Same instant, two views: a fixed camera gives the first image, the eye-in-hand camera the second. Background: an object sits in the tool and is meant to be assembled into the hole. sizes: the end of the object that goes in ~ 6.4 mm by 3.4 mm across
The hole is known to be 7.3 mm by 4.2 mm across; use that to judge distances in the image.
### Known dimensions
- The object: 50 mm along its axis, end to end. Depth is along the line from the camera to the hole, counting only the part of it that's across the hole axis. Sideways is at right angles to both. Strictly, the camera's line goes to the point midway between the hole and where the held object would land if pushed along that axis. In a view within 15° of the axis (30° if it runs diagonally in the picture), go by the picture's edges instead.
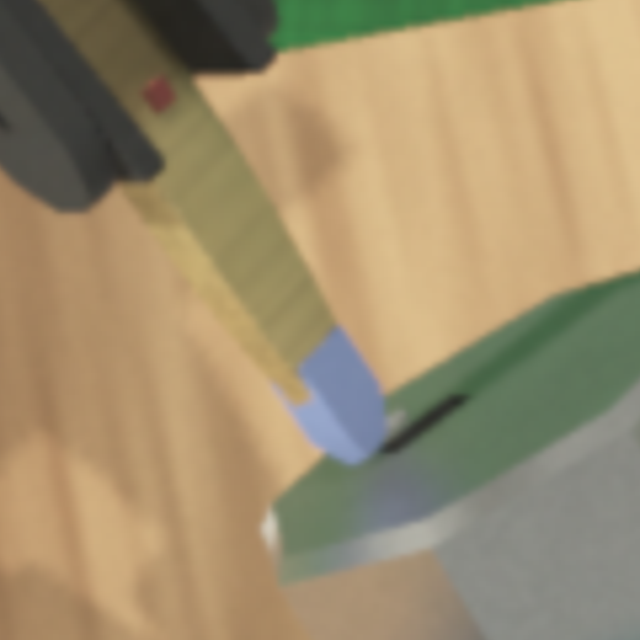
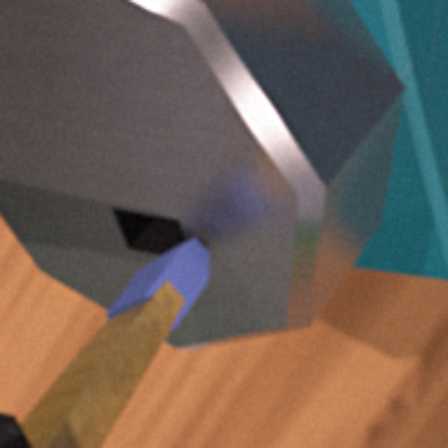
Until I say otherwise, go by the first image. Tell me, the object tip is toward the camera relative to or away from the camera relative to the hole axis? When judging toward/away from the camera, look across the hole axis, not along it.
toward
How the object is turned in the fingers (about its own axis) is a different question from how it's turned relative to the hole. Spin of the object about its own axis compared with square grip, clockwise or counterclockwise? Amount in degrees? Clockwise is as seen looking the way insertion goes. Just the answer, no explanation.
counterclockwise, 30°
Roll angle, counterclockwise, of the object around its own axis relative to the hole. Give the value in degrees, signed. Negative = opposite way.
30
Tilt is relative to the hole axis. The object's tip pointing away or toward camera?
toward
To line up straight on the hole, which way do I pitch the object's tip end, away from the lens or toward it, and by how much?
Away from the lens, 2°
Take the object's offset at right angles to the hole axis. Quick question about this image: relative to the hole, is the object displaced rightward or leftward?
It's displaced leftward.
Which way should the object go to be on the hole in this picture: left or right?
right
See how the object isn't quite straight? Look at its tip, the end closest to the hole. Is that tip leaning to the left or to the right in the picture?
Right
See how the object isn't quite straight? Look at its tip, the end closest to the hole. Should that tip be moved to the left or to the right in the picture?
Left
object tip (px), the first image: [369, 449]
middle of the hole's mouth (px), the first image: [423, 423]
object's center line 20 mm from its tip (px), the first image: [219, 225]
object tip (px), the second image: [191, 250]
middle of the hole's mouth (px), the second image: [152, 235]
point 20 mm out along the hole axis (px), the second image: [16, 391]
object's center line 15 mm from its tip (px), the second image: [100, 377]
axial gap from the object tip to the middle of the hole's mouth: 1 mm
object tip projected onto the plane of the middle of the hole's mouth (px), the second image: [196, 244]
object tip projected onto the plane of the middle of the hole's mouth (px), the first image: [375, 459]
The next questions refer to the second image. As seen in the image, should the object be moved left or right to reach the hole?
Left
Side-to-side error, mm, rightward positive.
3 mm
